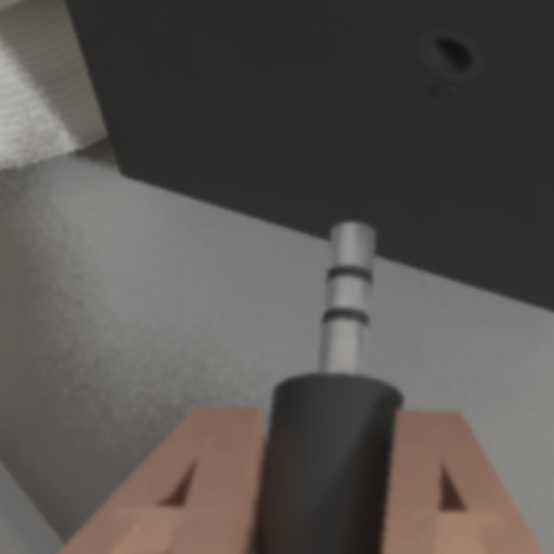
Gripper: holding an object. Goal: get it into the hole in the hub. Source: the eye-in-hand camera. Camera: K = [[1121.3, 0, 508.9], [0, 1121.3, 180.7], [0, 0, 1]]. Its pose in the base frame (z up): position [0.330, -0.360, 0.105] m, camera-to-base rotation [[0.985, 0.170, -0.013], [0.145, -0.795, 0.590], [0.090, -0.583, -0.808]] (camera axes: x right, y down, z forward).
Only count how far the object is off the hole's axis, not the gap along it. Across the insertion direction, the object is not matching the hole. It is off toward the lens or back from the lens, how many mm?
Back from the lens, 3.0 mm.
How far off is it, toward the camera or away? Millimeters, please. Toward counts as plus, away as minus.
-3.0 mm
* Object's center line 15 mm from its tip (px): [337, 409]
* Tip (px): [354, 227]
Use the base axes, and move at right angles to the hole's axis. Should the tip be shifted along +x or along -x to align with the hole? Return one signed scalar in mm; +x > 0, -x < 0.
1.8
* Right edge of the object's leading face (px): [369, 230]
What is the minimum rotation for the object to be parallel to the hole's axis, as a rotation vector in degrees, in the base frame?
[-5, 1, -17]
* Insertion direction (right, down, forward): [0.29, -0.76, 0.58]
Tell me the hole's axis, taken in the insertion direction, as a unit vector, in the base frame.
[0.15, 0.99, 0.00]
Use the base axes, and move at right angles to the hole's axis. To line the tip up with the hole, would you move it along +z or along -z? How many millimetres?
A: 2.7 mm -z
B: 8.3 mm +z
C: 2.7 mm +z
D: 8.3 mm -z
C
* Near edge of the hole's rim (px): [456, 41]
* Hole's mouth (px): [450, 55]
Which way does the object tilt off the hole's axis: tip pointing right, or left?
Left
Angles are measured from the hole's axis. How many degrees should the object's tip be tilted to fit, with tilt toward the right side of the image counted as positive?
17.7°
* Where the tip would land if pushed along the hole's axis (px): [429, 69]
